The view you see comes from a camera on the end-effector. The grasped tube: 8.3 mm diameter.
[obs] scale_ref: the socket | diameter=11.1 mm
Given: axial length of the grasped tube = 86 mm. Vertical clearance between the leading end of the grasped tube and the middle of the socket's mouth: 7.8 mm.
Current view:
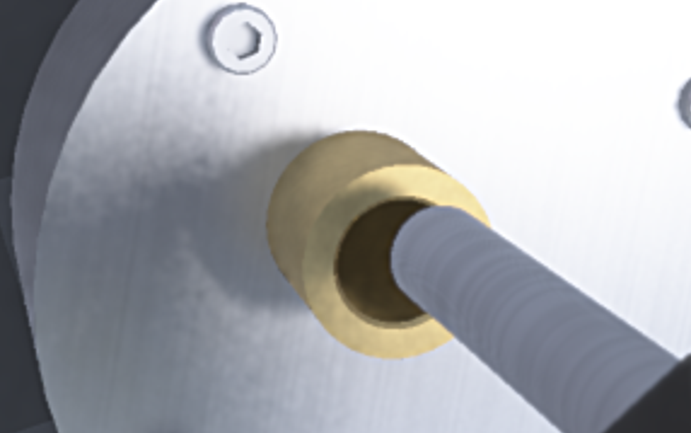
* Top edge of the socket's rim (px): [402, 200]
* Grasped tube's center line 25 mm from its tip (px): [590, 374]
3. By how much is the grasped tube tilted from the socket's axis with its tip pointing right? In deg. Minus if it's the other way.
-4.1
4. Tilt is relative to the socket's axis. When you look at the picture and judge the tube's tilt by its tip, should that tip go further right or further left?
The tip should go further right.
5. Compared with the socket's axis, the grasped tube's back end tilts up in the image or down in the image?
Down
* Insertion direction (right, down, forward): [-0.18, -0.16, 0.97]
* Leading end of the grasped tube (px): [439, 254]
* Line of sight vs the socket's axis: 24.8°
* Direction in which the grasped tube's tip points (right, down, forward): [-0.25, -0.19, 0.95]
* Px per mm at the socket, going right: 11.2
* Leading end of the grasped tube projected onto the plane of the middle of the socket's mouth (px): [409, 228]
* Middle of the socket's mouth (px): [400, 263]
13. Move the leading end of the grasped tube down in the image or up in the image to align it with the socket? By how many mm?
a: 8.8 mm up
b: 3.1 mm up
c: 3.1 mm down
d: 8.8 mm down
c
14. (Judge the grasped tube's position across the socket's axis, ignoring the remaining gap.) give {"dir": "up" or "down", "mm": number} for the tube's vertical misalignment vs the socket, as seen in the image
{"dir": "up", "mm": 3.1}
